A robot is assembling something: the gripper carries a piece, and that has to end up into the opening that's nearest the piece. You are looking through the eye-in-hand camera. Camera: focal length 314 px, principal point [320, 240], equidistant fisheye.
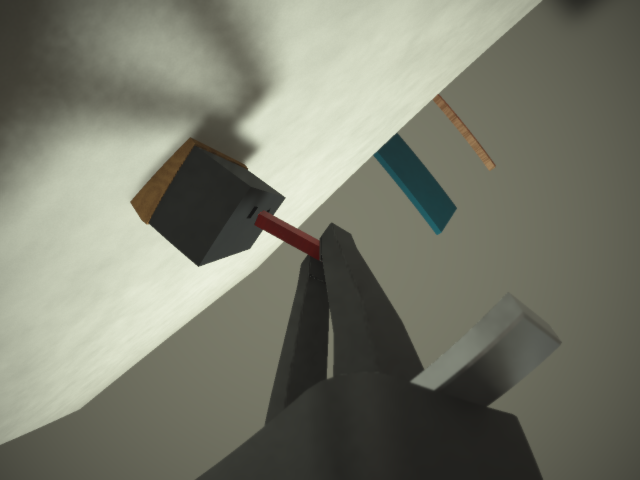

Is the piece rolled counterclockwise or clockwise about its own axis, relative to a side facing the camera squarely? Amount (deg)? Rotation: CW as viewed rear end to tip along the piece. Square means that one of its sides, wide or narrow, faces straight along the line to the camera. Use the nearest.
Hard to tell from this view: somewhere between 4.0° counterclockwise and 39.0° counterclockwise. I'd look again from closer, or from another side.
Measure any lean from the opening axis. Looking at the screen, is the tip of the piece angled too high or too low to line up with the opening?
Too low
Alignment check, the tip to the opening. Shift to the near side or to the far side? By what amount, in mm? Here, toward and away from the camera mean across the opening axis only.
Hard to tell from this view: probably between 3.0 mm to the near side and 8.0 mm to the far side. A closer look or another angle would help.
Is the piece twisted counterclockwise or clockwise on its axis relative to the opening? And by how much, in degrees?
Hard to tell from this view: somewhere between 5.0° counterclockwise and 40.0° counterclockwise. A closer look or another angle would help.
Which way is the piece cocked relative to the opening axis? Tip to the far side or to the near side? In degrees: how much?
near side, 0.9°
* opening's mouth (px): [252, 212]
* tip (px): [258, 217]
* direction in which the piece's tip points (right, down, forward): [-0.88, -0.48, 0.00]
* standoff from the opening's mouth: 5.2 mm
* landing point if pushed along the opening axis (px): [251, 211]
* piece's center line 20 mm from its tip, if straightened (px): [288, 239]
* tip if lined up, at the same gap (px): [259, 218]
